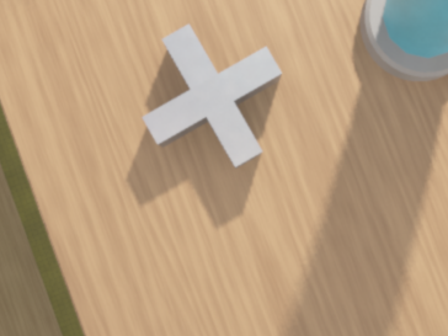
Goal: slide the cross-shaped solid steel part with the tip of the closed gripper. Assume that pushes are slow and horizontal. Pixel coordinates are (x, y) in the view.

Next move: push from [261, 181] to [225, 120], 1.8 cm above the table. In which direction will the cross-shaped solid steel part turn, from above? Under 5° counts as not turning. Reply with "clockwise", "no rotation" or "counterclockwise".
no rotation
